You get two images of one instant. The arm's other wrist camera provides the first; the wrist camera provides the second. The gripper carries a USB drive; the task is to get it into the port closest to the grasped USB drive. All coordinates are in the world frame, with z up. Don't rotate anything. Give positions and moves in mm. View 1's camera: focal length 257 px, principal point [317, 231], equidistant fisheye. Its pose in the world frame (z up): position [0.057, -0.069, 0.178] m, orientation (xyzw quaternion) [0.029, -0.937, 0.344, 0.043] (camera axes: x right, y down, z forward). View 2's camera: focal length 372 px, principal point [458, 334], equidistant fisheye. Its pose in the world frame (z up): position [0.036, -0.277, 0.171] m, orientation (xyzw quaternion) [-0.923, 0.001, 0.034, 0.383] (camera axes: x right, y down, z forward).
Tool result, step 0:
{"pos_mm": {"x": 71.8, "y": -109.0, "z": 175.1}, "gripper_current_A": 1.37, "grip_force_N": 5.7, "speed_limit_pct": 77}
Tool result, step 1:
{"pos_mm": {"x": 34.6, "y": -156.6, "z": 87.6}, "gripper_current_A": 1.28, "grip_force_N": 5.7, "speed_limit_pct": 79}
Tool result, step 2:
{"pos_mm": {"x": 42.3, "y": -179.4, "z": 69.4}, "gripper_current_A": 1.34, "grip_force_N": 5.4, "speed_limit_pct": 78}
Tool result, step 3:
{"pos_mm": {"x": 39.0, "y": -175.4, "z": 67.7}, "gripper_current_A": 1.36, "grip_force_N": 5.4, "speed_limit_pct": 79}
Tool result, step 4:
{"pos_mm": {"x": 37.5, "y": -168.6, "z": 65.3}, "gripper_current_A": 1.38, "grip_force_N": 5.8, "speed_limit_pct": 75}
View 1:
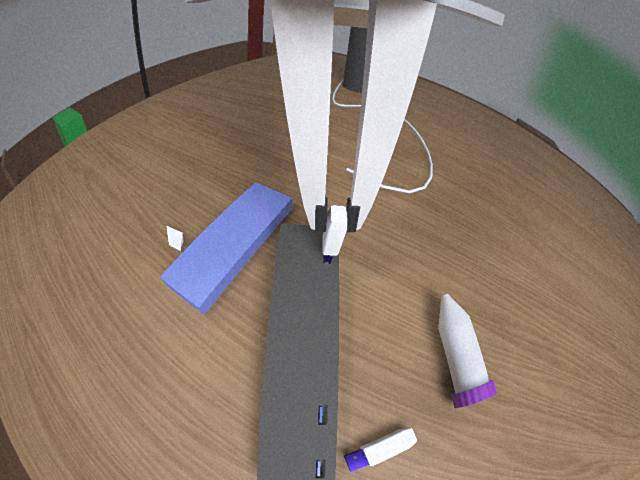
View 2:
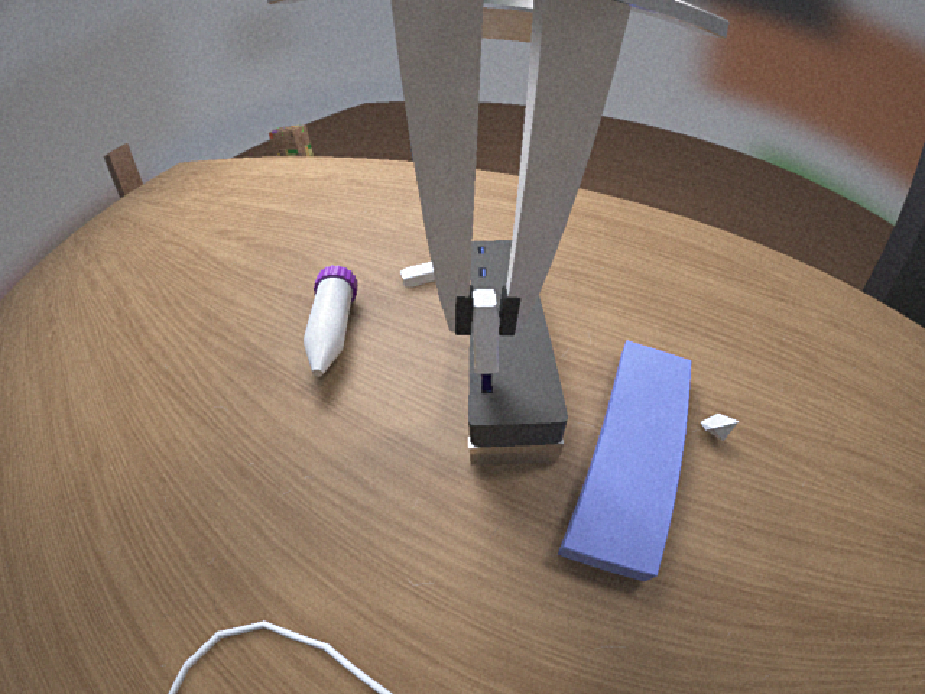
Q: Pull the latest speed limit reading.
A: 75%
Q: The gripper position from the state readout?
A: {"x": 37.5, "y": -168.6, "z": 65.3}
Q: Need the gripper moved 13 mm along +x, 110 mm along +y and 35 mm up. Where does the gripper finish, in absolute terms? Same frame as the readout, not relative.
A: {"x": 50.5, "y": -58.6, "z": 100.3}
